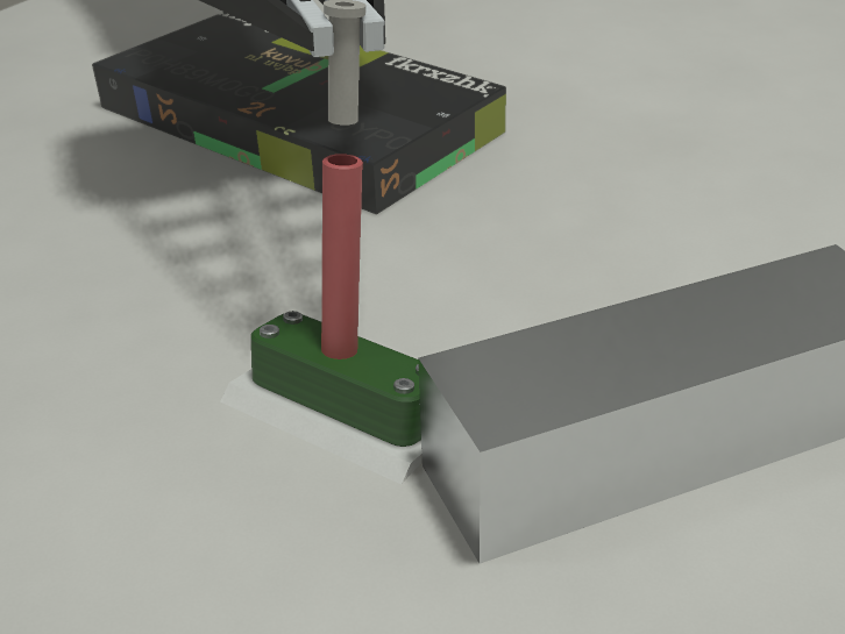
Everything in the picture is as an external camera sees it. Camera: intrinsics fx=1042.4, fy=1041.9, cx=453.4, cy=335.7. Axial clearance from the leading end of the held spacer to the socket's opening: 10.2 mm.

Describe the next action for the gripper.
It's lined up and straight, so slide it straight in.
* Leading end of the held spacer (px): (342, 120)
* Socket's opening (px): (342, 160)
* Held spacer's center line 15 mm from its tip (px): (343, 58)
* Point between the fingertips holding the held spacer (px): (348, 38)
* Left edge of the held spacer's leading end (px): (328, 119)
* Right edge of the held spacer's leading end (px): (357, 120)
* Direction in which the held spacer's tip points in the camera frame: [-0.07, 0.87, 0.50]
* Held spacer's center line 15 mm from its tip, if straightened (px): (343, 58)
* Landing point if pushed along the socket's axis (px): (342, 160)
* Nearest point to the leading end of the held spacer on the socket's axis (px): (343, 120)
